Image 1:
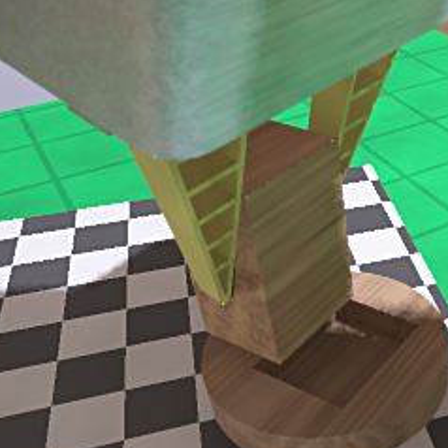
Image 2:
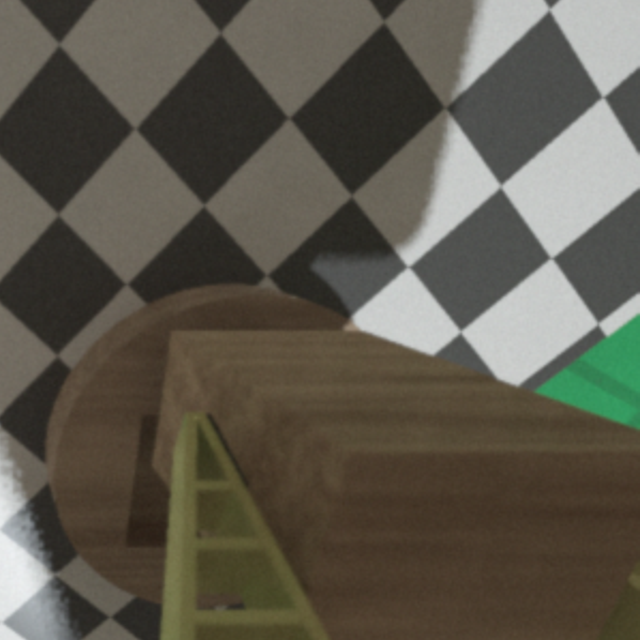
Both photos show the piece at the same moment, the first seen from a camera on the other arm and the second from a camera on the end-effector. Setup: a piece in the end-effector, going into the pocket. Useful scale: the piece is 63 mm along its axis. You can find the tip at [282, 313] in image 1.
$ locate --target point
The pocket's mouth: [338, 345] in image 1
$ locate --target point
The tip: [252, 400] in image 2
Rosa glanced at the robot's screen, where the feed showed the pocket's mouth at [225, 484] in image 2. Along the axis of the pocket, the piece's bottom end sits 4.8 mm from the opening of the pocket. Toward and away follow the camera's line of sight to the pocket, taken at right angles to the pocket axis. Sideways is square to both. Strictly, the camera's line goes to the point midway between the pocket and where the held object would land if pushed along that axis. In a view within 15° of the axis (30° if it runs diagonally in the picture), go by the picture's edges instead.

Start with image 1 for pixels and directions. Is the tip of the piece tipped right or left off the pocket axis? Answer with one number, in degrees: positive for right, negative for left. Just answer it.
0.0

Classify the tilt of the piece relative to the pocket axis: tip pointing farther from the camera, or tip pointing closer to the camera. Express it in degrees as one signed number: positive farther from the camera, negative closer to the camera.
0.0

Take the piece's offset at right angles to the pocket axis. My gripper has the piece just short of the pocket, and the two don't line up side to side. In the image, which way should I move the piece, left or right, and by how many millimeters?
Right, 18 mm

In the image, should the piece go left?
No

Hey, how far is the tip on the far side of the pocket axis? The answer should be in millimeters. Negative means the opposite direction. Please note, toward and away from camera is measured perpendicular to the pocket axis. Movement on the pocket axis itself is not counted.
17
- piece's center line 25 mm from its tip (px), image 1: [271, 256]
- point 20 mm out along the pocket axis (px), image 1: [333, 301]
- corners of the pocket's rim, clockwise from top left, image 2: [142, 414], [337, 414], [301, 547], [124, 547]
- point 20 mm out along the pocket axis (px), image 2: [264, 526]
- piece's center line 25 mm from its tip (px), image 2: [313, 445]
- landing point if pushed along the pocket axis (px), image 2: [243, 393]
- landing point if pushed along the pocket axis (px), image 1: [284, 323]
